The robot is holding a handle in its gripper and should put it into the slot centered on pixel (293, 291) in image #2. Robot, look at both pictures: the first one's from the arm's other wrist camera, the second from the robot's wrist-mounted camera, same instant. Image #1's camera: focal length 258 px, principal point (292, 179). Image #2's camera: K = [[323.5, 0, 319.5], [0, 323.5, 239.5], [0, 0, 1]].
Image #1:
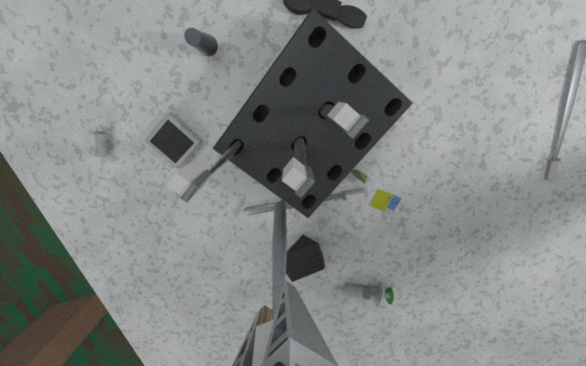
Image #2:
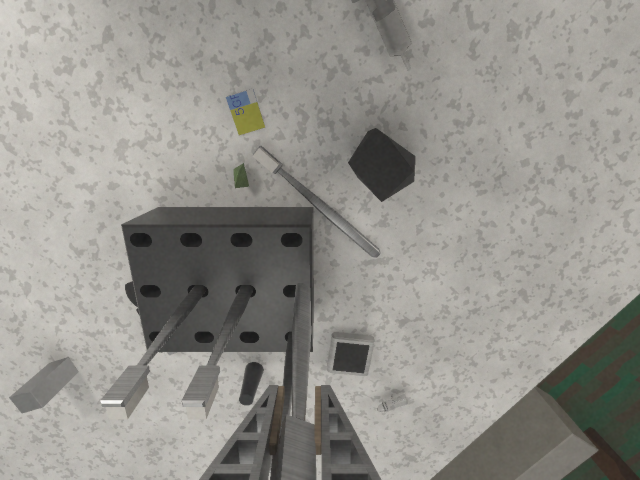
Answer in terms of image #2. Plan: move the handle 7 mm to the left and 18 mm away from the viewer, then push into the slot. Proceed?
No. Tilt the handle's back end 4° away from the viewer, pivoting on its leading end. Twist it 26° anticlockwise, as seen from its back end. Then make that move, and slide it straight in.
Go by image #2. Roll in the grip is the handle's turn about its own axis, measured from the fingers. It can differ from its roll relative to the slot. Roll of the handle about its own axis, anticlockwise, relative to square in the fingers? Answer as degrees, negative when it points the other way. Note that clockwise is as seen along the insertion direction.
-25
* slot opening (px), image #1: (273, 175)
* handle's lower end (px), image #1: (280, 202)
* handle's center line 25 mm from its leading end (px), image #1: (280, 217)
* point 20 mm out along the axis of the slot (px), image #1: (272, 182)
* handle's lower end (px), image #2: (303, 285)
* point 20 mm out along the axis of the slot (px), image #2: (291, 303)
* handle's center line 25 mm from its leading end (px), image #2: (302, 300)
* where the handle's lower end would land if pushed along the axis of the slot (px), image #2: (304, 272)
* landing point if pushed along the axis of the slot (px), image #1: (281, 192)
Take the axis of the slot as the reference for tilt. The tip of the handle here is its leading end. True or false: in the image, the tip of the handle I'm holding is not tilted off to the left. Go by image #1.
False
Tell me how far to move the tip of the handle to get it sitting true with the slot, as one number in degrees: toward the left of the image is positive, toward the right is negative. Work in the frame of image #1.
-3°
